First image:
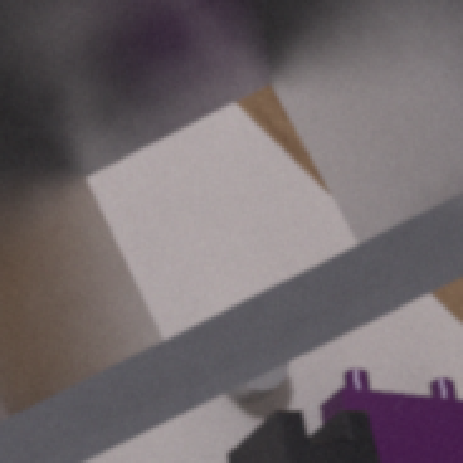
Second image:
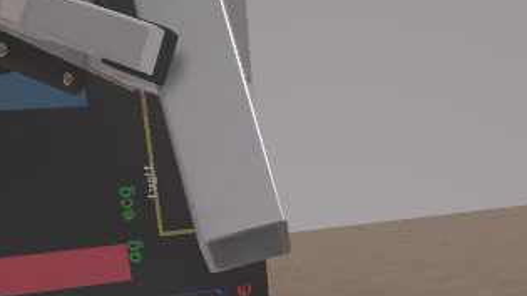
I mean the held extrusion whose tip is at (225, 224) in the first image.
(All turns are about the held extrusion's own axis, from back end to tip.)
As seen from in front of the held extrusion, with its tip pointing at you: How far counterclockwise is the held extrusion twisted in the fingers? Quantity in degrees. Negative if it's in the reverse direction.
-28
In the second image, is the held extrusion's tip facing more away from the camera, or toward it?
toward
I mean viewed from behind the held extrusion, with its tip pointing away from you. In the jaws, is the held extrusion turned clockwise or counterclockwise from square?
counterclockwise
